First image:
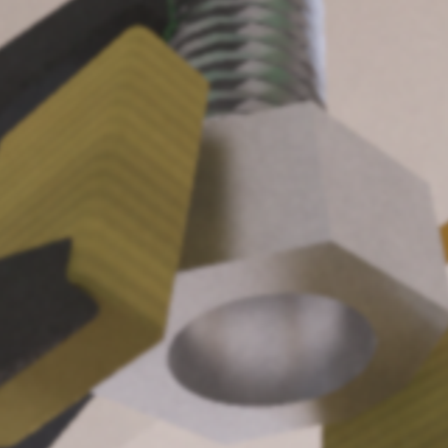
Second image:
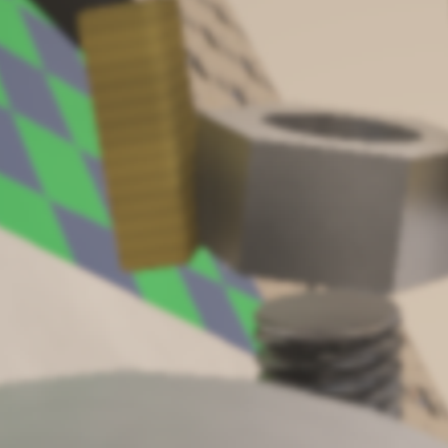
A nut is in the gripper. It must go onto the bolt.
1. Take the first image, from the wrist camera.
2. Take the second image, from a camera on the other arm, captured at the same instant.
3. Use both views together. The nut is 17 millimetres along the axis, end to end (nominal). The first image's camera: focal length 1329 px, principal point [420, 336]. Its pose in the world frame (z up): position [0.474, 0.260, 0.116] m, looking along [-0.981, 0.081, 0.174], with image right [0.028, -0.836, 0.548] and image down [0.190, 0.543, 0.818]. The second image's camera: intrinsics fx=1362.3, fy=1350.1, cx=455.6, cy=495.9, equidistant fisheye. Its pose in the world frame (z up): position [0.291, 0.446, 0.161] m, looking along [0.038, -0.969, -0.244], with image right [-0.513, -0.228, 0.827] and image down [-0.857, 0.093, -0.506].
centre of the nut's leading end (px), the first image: [257, 218]
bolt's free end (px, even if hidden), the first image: [240, 188]
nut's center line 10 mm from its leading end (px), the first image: [266, 295]
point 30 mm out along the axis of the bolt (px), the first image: [235, 409]
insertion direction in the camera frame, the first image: [-0.07, -0.77, 0.63]
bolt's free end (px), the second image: [327, 307]
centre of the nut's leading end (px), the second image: [327, 254]
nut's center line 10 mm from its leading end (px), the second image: [336, 180]
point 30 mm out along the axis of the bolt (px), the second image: [320, 77]
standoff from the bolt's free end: 6 mm
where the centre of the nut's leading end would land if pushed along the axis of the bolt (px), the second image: [328, 302]
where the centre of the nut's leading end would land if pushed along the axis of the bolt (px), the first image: [257, 175]
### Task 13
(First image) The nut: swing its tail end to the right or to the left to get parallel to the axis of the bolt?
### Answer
left
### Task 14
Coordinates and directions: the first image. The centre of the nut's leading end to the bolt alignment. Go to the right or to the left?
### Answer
left
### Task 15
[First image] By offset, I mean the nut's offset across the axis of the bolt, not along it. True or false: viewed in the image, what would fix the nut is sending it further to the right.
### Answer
False
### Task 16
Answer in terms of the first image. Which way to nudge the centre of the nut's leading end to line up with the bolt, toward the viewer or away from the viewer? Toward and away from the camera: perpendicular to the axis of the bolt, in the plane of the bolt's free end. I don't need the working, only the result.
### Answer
away
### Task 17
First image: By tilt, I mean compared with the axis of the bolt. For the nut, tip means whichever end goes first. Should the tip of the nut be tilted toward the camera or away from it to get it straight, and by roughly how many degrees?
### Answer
Away from the camera, 6°
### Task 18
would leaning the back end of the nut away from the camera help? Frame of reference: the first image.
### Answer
no
